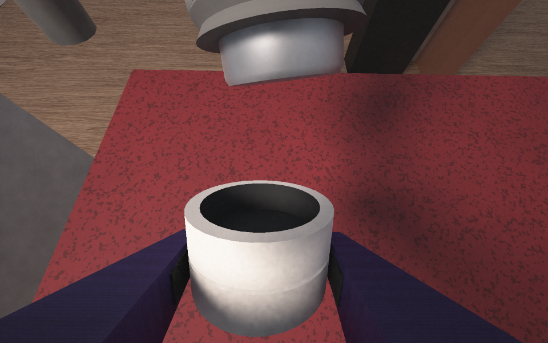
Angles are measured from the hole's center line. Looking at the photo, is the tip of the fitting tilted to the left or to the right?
To the right.
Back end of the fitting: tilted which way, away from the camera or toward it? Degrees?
Toward the camera, 7°
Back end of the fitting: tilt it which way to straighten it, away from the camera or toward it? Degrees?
Away from the camera, 7°
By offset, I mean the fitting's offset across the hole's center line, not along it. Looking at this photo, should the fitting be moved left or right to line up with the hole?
It should be moved left.
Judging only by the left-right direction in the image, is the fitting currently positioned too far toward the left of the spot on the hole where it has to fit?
No
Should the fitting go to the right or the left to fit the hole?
It should go to the left.
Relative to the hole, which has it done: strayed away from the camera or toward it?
away
